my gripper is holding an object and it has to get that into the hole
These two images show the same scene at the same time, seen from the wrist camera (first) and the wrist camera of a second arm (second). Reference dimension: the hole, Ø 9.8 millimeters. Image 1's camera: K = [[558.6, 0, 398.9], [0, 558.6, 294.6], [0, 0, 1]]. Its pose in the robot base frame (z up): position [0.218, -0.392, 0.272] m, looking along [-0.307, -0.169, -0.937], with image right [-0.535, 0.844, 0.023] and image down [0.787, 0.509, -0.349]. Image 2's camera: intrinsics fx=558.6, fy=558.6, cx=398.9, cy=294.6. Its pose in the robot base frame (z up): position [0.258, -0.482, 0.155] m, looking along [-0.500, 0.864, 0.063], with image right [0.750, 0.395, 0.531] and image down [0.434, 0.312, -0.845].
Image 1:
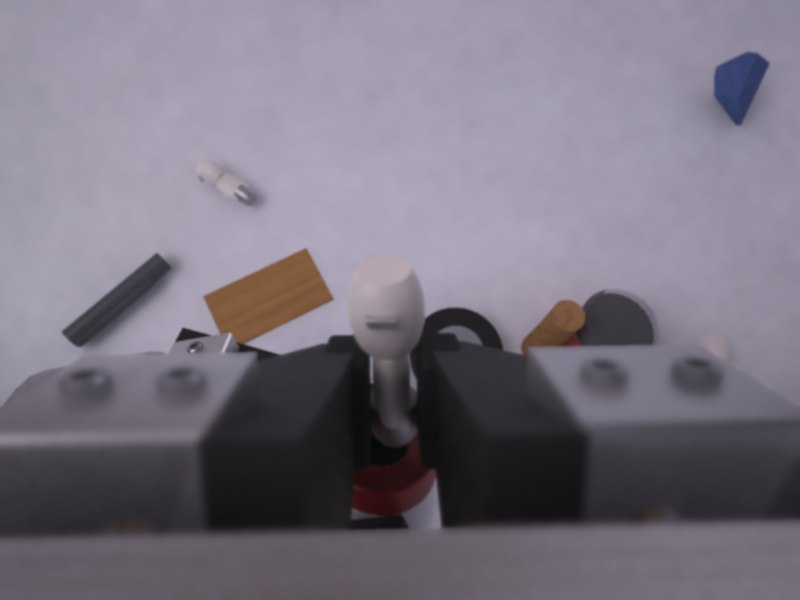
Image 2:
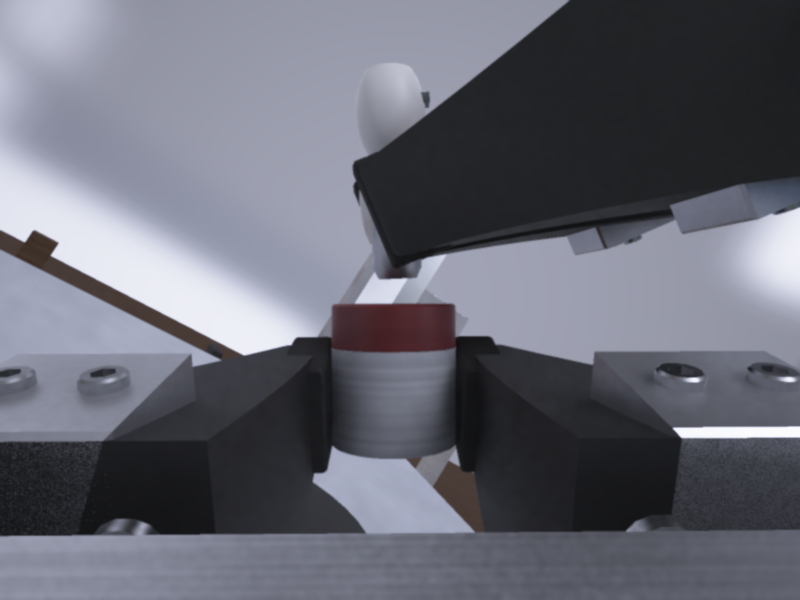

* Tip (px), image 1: (395, 433)
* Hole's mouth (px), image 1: (382, 444)
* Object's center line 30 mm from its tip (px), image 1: (386, 305)
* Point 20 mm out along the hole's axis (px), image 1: (380, 371)
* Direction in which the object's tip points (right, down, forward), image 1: [0.05, 0.82, 0.57]
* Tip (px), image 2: (397, 278)
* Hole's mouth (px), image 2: (393, 303)
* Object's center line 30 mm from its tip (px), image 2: (390, 109)
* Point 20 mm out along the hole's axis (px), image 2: (393, 189)
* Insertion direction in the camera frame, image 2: [0.00, 1.00, -0.01]
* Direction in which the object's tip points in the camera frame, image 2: [0.04, 1.00, 0.04]
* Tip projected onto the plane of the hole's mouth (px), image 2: (397, 303)
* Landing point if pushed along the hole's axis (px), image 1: (395, 448)

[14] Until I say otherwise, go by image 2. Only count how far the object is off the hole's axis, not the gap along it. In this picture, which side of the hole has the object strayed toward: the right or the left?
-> It has strayed toward the right.

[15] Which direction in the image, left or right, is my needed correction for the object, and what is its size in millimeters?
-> Left, 0.8 mm

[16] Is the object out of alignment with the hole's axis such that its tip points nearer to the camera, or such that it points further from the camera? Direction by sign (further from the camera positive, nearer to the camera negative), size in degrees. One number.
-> 3

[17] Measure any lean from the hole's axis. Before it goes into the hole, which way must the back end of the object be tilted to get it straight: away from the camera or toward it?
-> The back end must be tilted 3° away from the camera.

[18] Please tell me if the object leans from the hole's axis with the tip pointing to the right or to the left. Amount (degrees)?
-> Right, 2°

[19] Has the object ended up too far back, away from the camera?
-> Yes

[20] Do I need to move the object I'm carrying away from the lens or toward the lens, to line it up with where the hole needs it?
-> I need to move it toward the lens.
